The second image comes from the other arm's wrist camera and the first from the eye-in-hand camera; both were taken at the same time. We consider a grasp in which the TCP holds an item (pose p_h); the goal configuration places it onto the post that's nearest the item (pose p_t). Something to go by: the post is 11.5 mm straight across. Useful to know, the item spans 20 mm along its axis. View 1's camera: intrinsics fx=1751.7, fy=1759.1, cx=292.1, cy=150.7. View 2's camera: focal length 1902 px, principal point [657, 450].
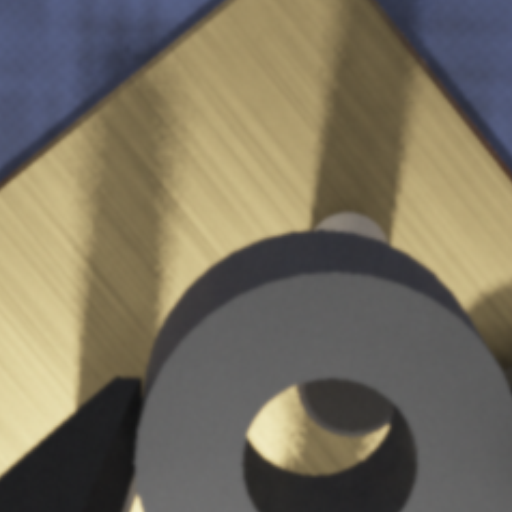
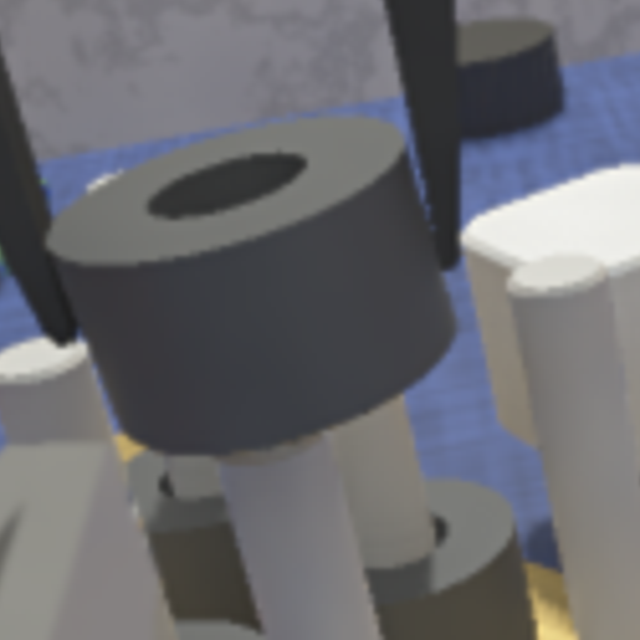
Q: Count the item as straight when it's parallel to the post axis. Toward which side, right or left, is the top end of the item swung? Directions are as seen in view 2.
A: left
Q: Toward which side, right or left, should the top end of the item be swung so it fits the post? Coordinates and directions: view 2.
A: right
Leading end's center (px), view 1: [316, 399]
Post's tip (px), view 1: [352, 384]
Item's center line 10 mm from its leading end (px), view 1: [323, 430]
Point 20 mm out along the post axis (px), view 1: [354, 445]
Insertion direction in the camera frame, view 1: [0.02, -0.14, 0.99]
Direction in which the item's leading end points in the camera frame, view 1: [-0.05, -0.15, 0.99]
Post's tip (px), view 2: [268, 430]
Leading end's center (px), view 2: [289, 368]
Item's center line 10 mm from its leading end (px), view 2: [258, 276]
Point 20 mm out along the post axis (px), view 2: [218, 244]
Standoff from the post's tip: 6.1 mm
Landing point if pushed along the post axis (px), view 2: [303, 424]
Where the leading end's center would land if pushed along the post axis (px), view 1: [317, 382]
